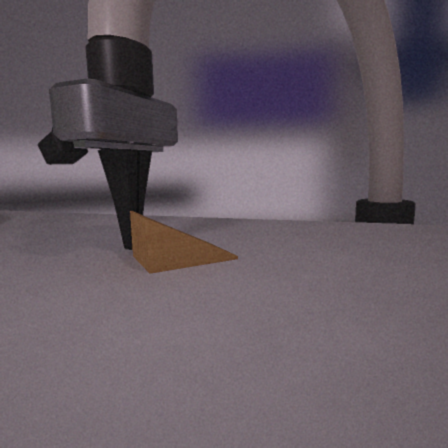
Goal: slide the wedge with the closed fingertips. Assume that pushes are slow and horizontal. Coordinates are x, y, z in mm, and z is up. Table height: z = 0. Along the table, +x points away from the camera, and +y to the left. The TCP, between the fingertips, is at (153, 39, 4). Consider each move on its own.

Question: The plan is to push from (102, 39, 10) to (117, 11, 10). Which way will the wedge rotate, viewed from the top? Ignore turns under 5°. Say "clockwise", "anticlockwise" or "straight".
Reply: straight

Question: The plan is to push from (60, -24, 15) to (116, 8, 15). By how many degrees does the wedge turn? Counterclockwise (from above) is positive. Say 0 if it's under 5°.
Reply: -29

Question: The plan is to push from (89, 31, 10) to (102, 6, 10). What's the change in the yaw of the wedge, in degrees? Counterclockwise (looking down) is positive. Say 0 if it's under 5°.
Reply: 17

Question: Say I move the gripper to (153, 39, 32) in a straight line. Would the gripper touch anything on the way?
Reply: No

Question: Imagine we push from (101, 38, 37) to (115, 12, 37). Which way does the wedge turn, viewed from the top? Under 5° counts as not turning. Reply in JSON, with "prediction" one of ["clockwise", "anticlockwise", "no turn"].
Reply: {"prediction": "no turn"}

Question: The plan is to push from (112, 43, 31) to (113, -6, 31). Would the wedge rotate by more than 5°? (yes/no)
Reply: yes
